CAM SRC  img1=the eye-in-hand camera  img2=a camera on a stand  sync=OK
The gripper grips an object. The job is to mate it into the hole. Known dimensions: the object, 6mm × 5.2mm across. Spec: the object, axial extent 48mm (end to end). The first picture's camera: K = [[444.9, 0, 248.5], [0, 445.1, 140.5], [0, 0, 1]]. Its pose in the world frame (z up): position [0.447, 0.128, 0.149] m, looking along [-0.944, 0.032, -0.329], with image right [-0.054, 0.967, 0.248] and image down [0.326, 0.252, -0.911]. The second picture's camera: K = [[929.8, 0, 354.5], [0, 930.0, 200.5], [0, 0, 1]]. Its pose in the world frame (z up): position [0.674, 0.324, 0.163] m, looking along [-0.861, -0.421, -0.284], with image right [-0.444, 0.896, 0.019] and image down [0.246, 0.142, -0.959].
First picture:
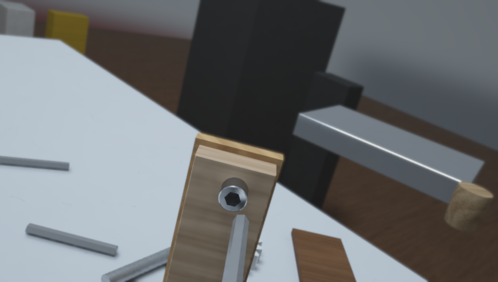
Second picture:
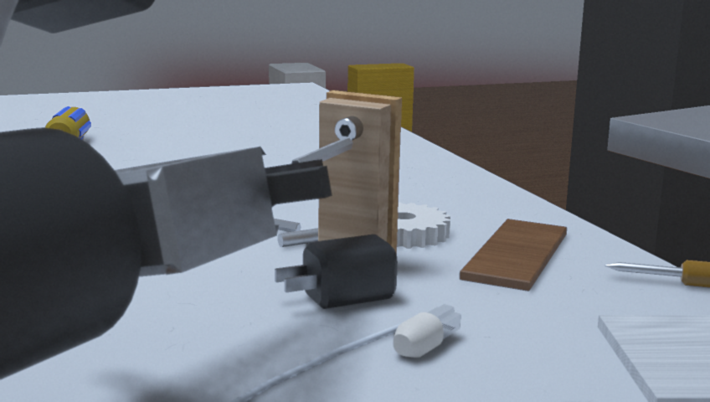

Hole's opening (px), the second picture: [345, 130]
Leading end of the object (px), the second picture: [347, 143]
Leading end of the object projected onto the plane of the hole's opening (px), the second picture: [354, 140]
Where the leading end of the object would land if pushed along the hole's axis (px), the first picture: [242, 212]
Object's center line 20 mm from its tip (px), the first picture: [236, 250]
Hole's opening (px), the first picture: [232, 199]

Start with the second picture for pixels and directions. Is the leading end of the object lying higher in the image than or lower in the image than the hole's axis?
Lower

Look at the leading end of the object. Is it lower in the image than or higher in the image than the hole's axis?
Lower
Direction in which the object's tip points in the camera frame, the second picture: [0.44, -0.25, 0.86]
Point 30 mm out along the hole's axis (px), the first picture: [224, 241]

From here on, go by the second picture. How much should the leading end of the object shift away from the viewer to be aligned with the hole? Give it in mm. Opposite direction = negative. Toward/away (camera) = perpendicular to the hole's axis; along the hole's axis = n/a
2.4

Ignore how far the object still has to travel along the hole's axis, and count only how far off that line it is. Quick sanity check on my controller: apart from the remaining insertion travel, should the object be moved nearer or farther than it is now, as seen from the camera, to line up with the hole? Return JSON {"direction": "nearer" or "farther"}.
{"direction": "farther"}
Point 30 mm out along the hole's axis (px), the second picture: [313, 143]

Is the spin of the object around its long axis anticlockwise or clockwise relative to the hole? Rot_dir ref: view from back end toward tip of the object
Anticlockwise

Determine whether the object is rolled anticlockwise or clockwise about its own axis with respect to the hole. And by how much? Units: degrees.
14.5° anticlockwise

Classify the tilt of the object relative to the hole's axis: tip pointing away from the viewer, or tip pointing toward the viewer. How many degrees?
0.0°
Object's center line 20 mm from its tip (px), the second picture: [327, 152]
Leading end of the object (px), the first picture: [241, 220]
